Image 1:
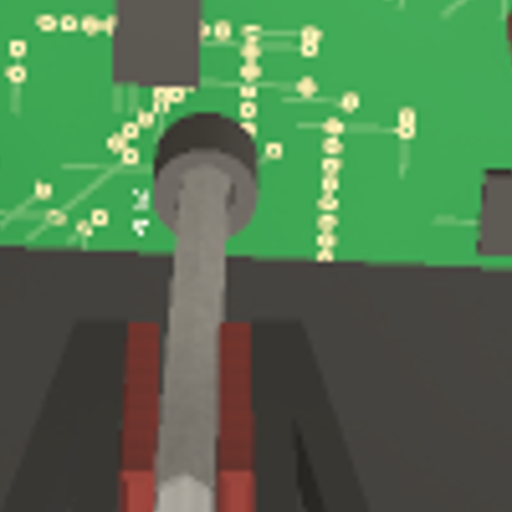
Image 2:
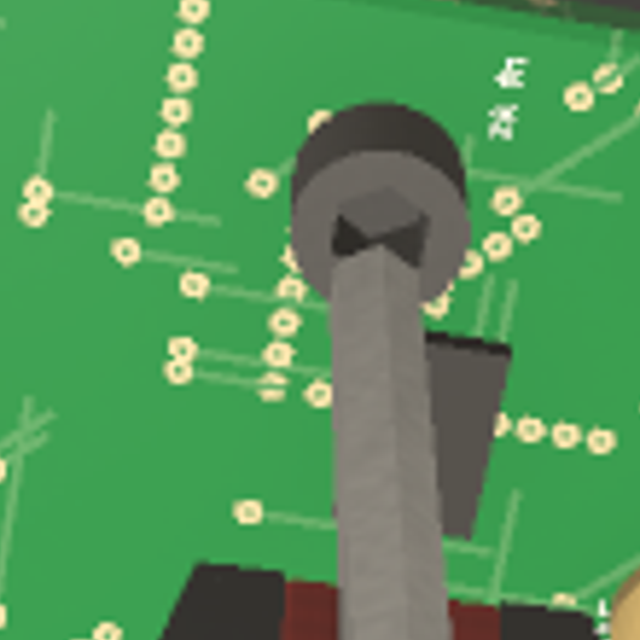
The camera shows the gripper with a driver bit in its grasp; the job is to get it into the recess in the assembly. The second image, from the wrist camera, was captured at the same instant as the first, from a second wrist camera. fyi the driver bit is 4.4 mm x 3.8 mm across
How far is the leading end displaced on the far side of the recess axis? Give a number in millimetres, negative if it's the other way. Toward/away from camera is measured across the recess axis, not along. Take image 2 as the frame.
+2

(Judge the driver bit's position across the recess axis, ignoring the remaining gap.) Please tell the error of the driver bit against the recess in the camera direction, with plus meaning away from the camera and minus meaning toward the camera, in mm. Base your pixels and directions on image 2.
+2 mm

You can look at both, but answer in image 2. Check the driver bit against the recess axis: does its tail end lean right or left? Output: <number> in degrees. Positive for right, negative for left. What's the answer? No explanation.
+1
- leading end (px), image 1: (205, 185)
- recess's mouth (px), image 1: (205, 196)
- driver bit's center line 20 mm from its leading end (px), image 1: (195, 325)
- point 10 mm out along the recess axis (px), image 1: (202, 264)
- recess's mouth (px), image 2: (380, 234)
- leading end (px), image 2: (373, 285)
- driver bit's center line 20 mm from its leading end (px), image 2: (385, 490)
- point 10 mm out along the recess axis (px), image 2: (382, 324)
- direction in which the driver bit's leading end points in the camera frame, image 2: [0.01, -0.35, 0.93]
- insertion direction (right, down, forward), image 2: [0.03, -0.35, 0.94]
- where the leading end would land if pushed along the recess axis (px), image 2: (373, 271)
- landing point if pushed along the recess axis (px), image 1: (205, 175)

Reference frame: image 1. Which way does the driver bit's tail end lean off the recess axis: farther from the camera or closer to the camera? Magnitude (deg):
0°
